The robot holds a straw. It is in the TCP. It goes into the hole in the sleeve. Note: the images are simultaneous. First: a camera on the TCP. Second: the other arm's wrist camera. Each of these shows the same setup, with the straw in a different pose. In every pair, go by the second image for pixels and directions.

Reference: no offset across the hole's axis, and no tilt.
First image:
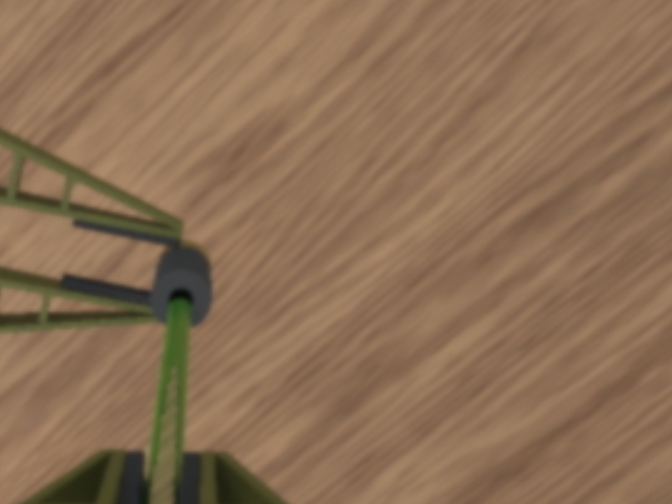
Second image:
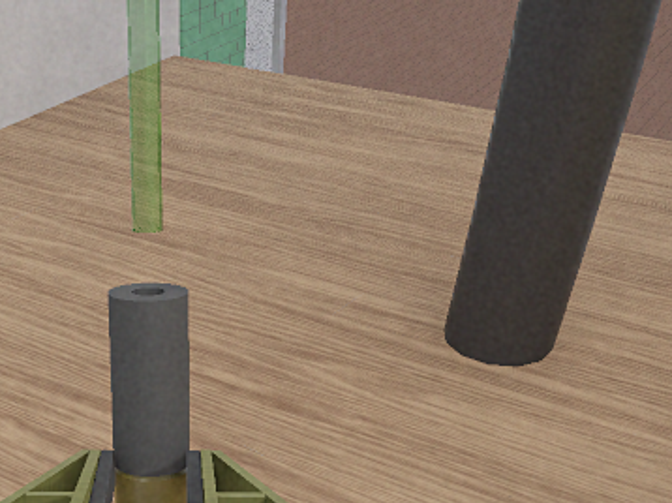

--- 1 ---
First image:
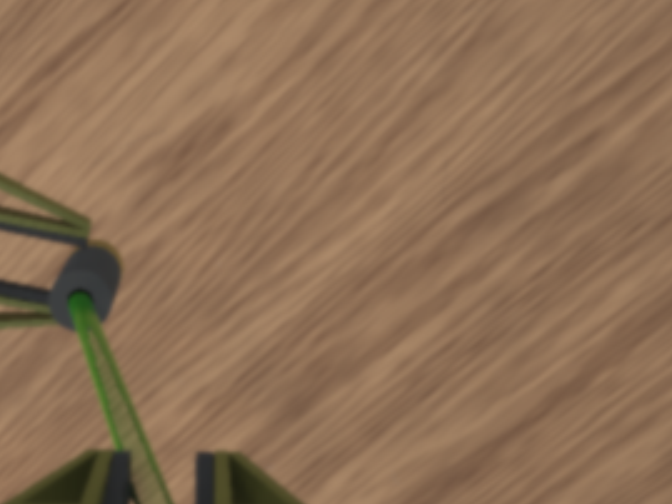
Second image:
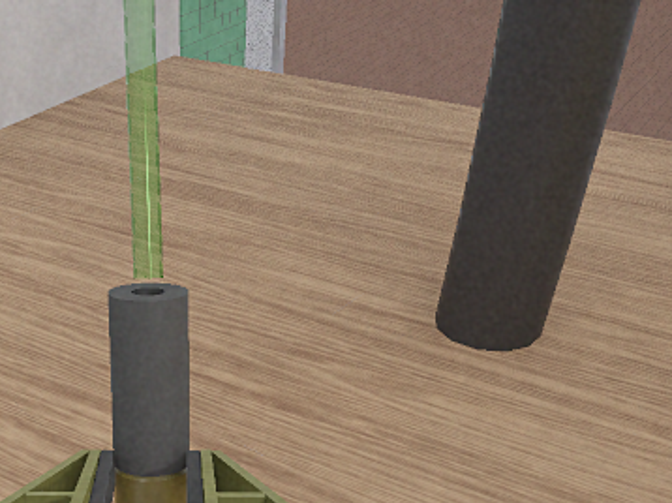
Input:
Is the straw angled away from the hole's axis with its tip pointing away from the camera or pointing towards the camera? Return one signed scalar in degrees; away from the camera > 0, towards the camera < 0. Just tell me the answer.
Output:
-10
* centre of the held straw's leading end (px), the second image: (148, 277)
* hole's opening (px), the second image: (148, 291)

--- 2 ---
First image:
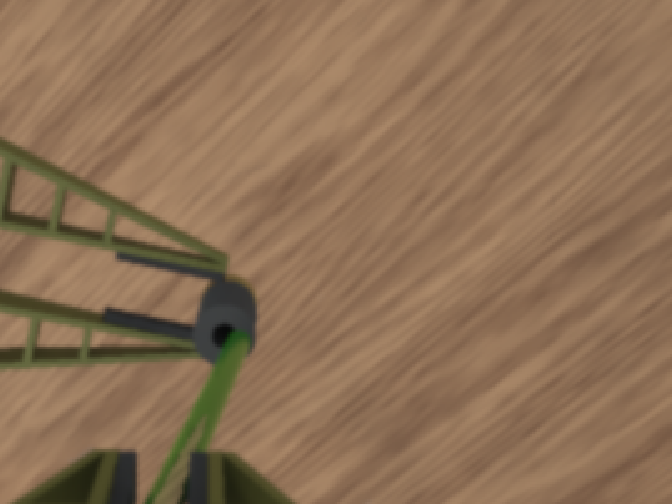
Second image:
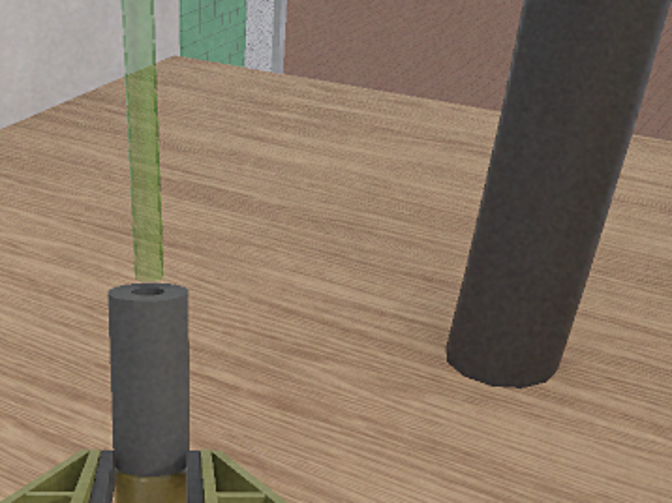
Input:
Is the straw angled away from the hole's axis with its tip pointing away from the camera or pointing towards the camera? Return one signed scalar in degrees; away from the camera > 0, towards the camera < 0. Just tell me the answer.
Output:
4
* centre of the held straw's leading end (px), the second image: (149, 277)
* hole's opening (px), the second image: (148, 291)

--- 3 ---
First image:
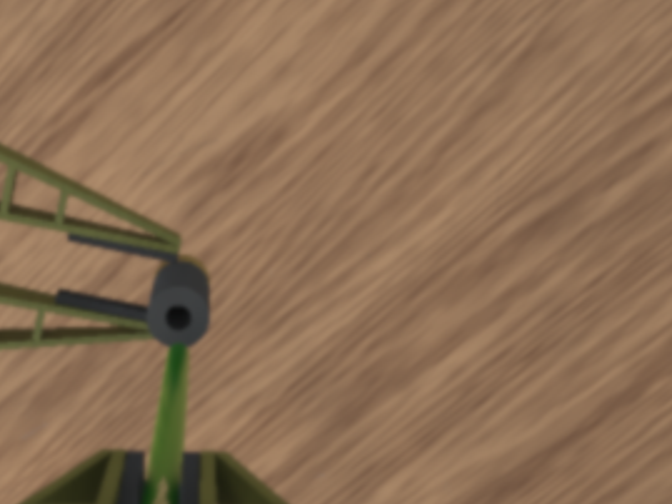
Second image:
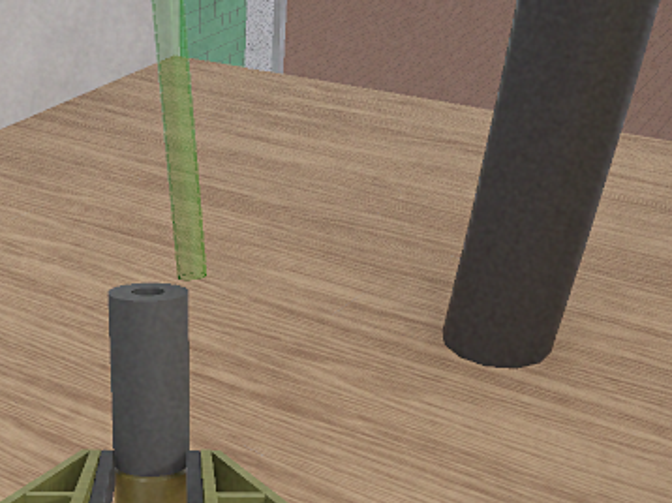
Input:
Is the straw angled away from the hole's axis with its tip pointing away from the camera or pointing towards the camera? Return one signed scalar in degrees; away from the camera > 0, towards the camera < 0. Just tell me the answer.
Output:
1
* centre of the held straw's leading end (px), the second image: (192, 276)
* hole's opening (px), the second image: (148, 291)

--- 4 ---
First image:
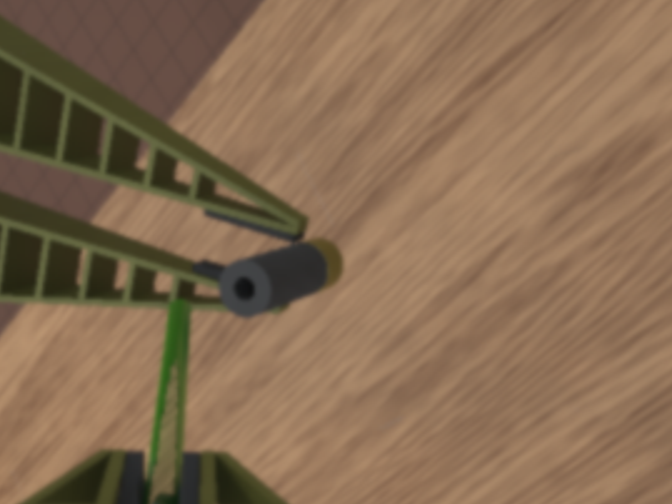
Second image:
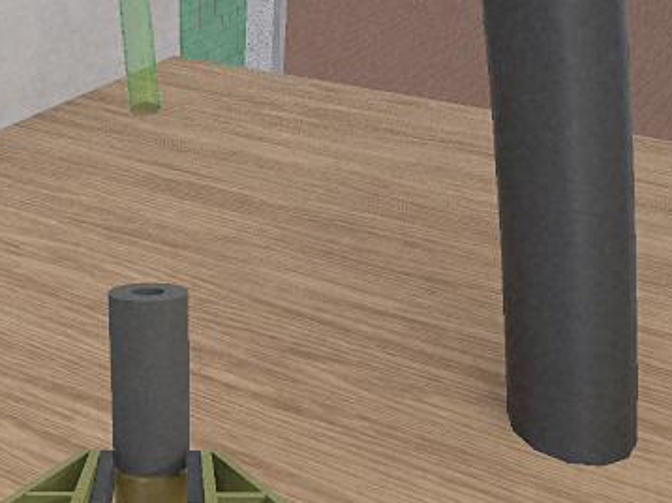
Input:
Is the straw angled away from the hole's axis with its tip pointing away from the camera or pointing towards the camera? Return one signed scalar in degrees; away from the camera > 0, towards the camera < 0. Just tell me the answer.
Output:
-29
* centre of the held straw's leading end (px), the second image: (144, 109)
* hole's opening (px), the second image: (148, 291)

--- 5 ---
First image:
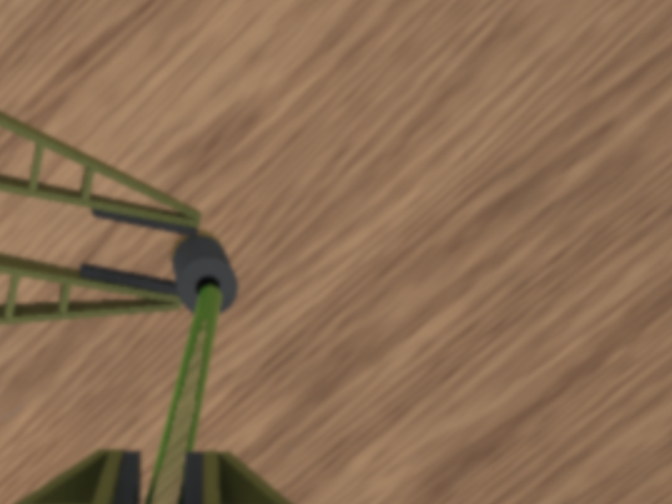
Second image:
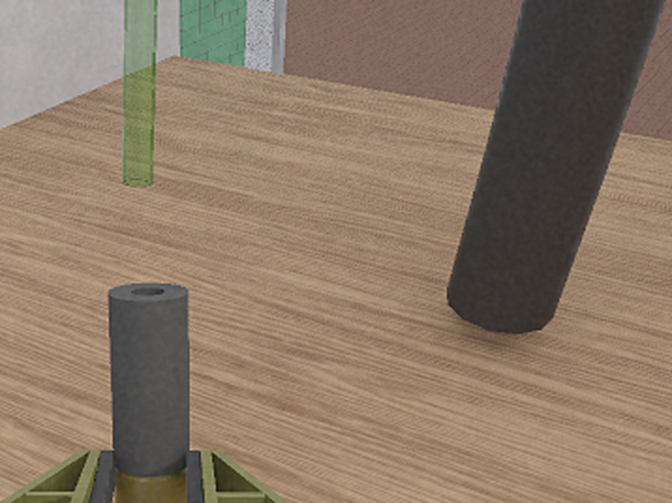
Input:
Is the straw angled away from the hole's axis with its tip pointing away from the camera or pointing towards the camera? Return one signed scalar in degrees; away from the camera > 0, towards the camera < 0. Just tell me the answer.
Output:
6
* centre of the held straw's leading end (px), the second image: (137, 183)
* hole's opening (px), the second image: (148, 291)
